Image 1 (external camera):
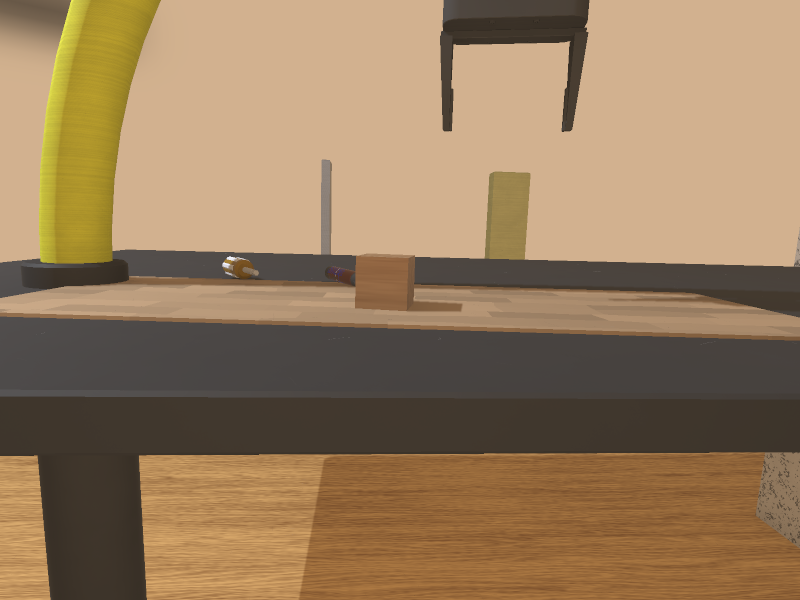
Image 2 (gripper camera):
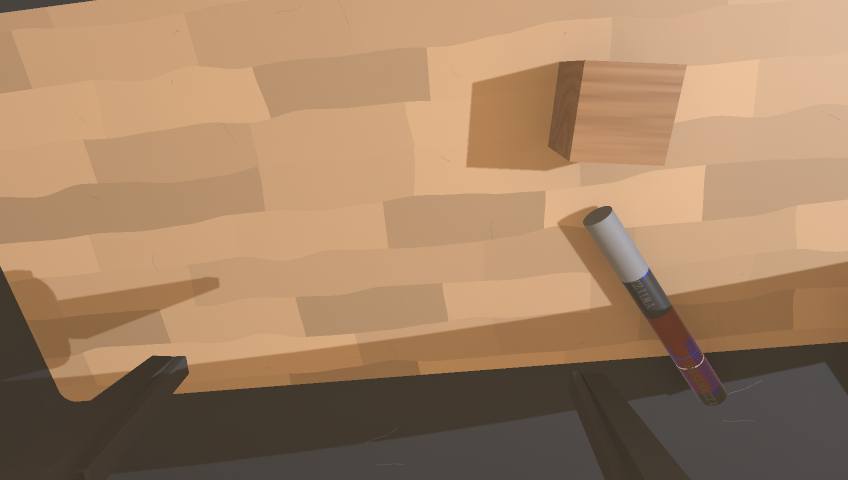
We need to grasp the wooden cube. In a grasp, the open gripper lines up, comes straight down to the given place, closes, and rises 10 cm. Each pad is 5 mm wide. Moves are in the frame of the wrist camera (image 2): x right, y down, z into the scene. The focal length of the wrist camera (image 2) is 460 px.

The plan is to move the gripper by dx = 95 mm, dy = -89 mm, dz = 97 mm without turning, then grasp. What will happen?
It's held firmly, and lifts cleanly.

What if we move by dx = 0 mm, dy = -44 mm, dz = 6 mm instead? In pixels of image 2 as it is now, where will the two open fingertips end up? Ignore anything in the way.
(201, 186) and (562, 198)

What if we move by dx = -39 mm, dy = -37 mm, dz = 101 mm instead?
(216, 225) and (415, 232)
